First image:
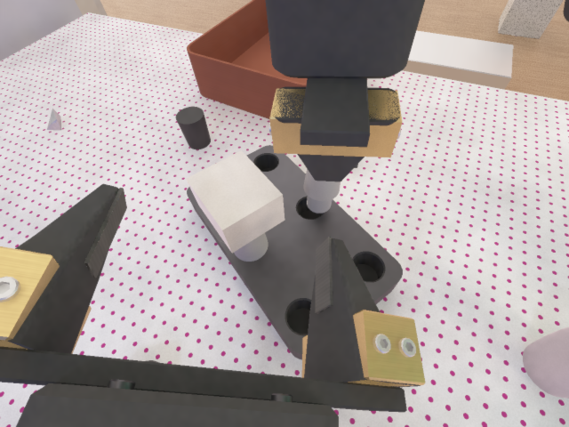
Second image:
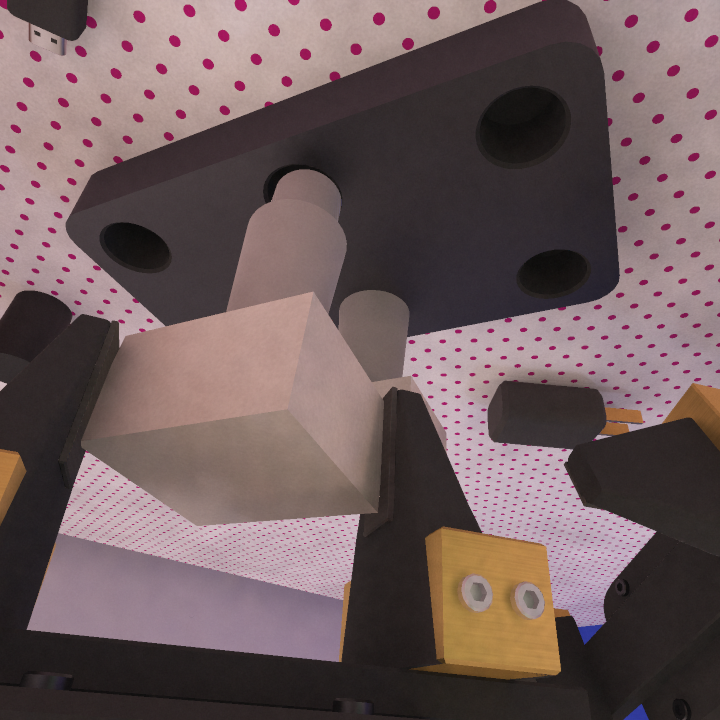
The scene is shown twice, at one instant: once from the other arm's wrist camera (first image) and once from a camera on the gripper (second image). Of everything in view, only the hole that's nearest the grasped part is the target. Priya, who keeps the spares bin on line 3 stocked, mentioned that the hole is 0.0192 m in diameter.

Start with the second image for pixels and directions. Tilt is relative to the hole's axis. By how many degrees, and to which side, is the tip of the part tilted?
3° to the right
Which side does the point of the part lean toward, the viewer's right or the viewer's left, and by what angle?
The viewer's right, 3°
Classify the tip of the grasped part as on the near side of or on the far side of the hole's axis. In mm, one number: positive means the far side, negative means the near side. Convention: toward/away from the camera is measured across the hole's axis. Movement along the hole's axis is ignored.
-5.5
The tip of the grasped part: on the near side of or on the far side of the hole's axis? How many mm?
near side, 5.5 mm
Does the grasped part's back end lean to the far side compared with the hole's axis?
no
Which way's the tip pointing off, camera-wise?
Away from the camera.
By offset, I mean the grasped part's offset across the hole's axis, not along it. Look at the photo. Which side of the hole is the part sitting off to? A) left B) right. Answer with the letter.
B
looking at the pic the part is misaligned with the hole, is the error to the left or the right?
to the right
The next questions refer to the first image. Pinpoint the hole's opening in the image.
[310, 207]
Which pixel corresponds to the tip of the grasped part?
[318, 204]
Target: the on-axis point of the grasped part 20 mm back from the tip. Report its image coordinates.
[322, 184]
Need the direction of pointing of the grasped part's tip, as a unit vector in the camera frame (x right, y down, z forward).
[-0.02, 0.61, 0.80]
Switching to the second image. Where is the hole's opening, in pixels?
[302, 197]
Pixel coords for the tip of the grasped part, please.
[308, 197]
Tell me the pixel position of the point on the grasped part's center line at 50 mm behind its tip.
[267, 349]
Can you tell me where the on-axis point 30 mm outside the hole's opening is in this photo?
[286, 281]
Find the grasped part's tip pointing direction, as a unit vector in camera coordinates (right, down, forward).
[0.10, -0.77, 0.63]
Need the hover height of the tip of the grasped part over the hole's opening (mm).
5.8 mm
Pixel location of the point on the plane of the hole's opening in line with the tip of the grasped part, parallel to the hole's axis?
[311, 182]
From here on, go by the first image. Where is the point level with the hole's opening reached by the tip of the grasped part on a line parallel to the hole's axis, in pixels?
[318, 208]
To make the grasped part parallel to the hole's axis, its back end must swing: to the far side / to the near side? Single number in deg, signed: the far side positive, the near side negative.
-3
